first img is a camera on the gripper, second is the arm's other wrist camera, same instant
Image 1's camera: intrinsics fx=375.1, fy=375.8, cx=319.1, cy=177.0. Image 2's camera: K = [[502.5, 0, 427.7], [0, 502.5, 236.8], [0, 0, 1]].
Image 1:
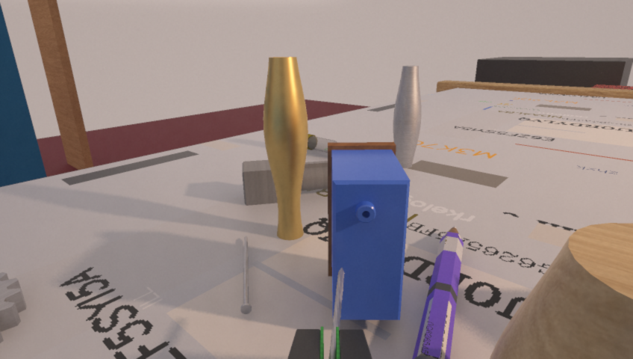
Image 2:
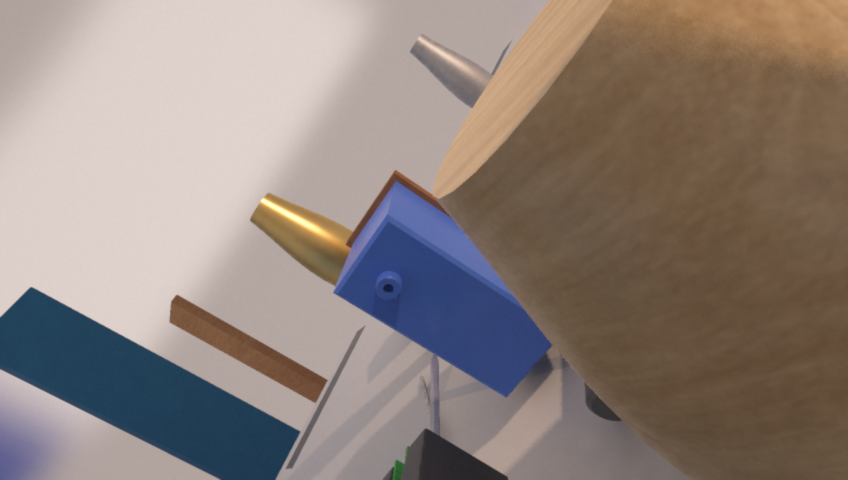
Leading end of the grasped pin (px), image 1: (341, 267)
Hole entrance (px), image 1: (366, 214)
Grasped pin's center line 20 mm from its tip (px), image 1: (337, 314)
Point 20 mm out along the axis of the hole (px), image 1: (373, 250)
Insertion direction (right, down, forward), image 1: [0.02, -0.33, 0.94]
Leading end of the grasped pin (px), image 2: (434, 353)
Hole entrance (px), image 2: (388, 288)
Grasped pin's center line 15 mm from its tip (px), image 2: (434, 400)
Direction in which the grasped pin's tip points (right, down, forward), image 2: [0.01, -0.41, 0.91]
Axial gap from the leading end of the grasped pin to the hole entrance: 1 mm
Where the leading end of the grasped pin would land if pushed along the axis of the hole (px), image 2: (434, 350)
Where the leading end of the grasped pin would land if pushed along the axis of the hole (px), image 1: (341, 265)
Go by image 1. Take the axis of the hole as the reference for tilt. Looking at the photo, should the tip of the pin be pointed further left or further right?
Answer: It should be pointed further left.
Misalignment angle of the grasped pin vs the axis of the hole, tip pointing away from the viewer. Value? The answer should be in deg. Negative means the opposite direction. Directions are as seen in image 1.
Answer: -2
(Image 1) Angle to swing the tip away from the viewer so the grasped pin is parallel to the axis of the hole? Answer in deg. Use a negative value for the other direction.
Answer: 2
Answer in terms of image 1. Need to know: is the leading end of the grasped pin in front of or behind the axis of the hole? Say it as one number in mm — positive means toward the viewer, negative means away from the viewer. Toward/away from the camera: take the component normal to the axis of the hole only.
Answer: -16
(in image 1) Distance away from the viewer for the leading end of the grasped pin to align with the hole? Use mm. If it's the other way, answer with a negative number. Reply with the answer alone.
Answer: -16
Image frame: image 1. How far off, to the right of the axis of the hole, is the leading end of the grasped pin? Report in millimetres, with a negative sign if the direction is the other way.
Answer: -9
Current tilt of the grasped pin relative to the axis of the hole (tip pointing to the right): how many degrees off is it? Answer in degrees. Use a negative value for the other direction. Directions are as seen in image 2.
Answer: 0
